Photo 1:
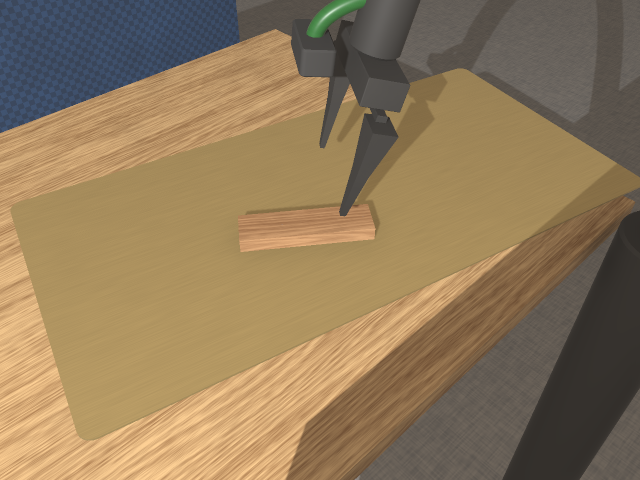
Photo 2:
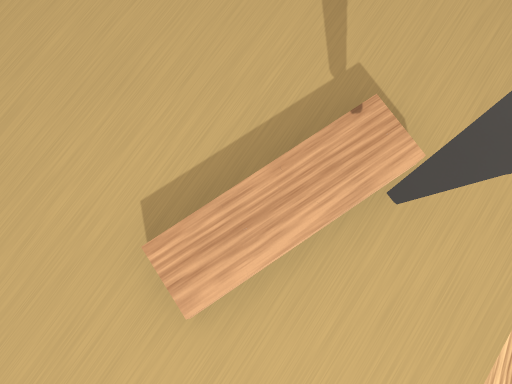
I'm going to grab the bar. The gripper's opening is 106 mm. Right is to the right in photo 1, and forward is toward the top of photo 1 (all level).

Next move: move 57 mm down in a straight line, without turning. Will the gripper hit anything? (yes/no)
yes
